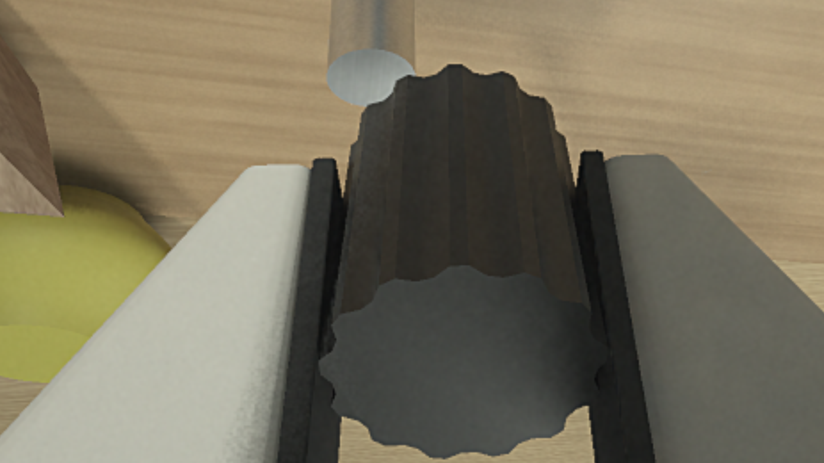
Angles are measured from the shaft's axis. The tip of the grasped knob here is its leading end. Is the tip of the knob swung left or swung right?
It's swung right.
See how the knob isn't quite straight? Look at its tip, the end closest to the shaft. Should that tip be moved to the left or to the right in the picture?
Left
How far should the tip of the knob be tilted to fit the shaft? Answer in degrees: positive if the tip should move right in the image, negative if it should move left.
-2°
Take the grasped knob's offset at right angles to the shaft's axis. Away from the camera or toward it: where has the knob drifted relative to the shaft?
Toward it
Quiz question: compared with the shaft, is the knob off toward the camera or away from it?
Toward it
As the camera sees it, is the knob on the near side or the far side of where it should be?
the near side
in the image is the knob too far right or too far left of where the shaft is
too far right
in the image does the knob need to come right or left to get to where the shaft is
left
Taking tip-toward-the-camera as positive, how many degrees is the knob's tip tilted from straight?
-18 degrees
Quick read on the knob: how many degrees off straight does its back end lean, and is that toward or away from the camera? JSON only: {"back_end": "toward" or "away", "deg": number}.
{"back_end": "toward", "deg": 18}
